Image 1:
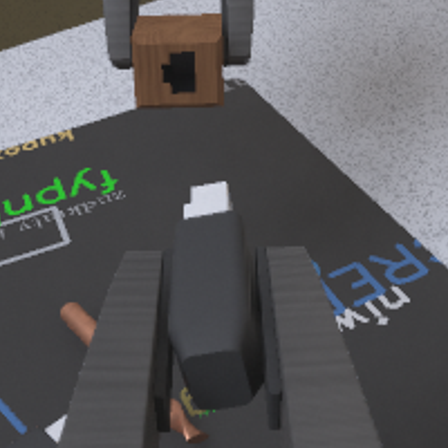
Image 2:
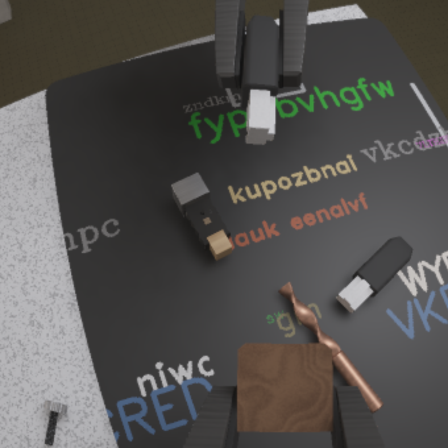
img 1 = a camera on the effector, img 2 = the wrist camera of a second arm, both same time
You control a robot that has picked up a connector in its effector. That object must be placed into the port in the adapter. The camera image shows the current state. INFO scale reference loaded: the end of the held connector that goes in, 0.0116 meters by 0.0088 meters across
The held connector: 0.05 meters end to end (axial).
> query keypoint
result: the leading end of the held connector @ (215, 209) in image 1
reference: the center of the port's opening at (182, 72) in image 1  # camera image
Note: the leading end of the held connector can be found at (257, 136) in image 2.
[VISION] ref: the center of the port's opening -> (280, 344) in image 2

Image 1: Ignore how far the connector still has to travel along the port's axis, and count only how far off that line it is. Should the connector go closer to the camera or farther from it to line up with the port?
Closer
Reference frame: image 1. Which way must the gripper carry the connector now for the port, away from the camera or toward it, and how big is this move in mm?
Toward the camera, 4.0 mm.
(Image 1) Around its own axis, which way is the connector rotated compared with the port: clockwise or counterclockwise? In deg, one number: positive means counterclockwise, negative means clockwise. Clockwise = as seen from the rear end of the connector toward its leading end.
+10
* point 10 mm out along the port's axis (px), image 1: (181, 85)
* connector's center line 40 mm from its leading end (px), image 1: (217, 339)
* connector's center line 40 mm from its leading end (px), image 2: (260, 43)
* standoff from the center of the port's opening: 67.3 mm
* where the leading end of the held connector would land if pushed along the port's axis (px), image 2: (252, 345)
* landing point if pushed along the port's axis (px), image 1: (213, 88)
